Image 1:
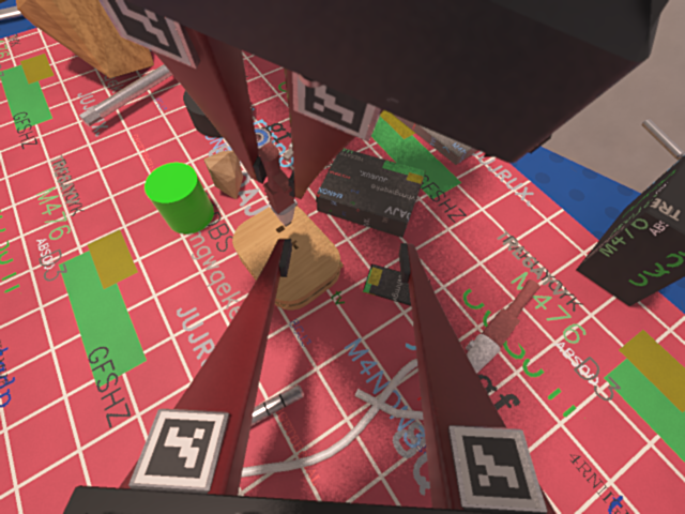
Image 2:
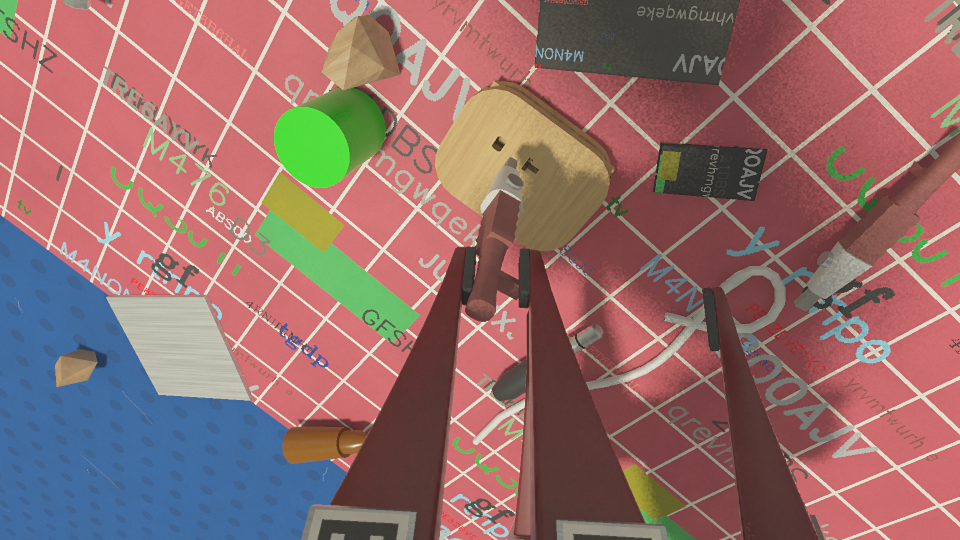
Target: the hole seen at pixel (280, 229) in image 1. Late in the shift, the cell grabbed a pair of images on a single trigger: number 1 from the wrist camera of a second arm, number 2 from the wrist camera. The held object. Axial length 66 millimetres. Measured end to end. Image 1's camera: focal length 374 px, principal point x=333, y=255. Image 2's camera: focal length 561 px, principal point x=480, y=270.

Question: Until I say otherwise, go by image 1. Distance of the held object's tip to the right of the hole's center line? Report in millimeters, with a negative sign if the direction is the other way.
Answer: 4

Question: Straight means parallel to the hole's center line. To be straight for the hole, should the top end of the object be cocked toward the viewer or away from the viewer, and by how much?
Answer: Away from the viewer, 13°

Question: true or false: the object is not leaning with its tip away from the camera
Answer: false

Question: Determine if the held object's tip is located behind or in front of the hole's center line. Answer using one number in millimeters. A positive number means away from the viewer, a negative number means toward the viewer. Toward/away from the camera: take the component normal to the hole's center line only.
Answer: -5

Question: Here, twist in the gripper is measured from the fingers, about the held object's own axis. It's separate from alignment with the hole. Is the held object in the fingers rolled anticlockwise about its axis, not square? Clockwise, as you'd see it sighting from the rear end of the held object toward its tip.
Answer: no

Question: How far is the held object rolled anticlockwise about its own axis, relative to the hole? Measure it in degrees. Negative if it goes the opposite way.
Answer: 0
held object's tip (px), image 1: x=287, y=222
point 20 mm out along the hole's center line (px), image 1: x=274, y=207
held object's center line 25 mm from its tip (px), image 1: x=282, y=202
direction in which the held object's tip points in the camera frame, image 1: [-0.02, 0.28, 0.96]
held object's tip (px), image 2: x=510, y=163
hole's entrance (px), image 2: x=499, y=144
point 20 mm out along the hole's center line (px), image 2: x=484, y=163
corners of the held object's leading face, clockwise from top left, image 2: x=510, y=156, x=518, y=160, x=511, y=170, x=502, y=166
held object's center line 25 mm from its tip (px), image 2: x=501, y=208
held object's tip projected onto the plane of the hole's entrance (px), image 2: x=518, y=151
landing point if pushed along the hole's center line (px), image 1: x=290, y=235

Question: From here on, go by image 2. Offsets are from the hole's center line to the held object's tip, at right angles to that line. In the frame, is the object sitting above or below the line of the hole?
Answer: Below

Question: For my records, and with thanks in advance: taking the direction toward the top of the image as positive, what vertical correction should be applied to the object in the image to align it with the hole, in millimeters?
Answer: +2 mm
